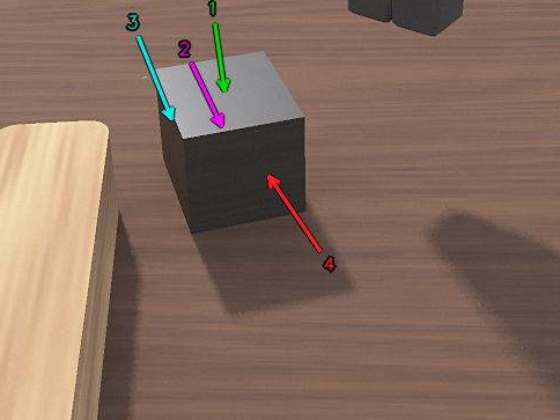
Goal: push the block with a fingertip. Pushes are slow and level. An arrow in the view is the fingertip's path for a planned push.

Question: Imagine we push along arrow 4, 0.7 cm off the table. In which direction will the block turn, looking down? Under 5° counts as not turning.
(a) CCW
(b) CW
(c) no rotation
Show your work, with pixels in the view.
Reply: The push goes from (319, 250) to (269, 176).
In the view, it goes mostly up.
The center of mass is at (228, 139). Projected to the push's height, it's at (230, 160).
The push's line passes right of the center of mass.
Pushing up, right of the center of mass, turns it counterclockwise.
Answer: a
